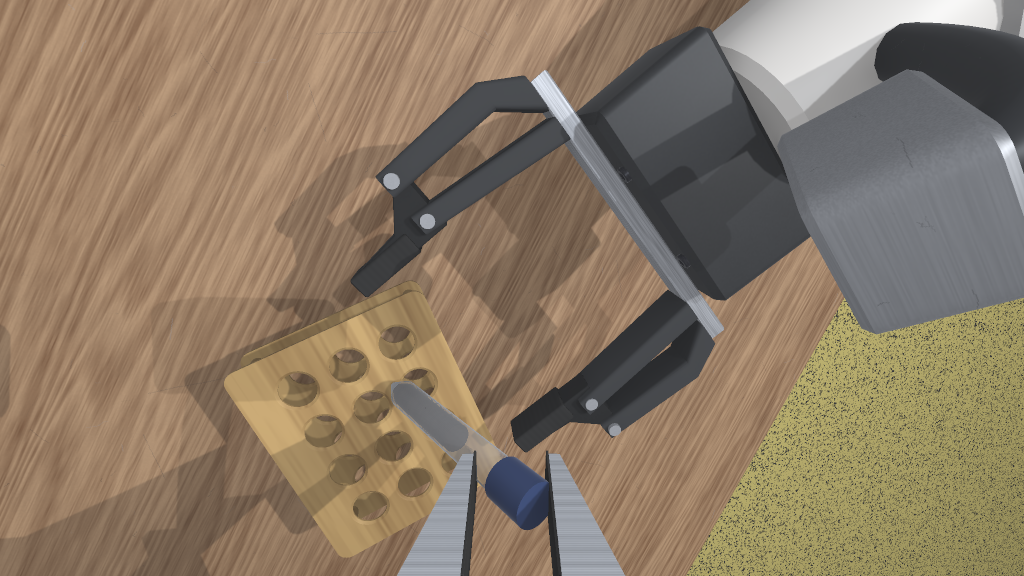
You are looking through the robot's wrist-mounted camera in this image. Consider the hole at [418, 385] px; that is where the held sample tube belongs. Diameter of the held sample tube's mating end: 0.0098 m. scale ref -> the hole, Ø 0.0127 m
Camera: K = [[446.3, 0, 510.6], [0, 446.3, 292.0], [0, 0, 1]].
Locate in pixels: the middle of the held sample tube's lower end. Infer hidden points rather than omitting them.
(393, 385)
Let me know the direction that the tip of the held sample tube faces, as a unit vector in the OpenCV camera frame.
[-0.62, -0.19, 0.76]
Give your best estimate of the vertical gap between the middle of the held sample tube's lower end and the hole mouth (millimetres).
0.6 mm
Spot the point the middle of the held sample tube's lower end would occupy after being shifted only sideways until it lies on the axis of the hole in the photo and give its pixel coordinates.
(418, 386)
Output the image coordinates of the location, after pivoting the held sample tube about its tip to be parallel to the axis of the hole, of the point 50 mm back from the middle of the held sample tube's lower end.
(401, 462)
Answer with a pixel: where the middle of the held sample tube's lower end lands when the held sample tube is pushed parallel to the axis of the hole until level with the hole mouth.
(393, 384)
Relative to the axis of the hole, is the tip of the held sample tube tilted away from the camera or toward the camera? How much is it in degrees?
toward, 3°
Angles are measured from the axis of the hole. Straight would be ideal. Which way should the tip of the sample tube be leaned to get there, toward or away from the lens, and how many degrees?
Away from the lens, 3°
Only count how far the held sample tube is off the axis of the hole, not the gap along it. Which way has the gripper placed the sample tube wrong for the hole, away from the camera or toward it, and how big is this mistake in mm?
Toward the camera, 2.3 mm.
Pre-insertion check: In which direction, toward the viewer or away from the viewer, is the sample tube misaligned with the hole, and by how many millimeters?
Toward the viewer, 2.3 mm
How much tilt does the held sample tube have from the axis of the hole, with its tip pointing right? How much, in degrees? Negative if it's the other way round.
-21
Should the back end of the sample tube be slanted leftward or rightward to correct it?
It should be slanted leftward.
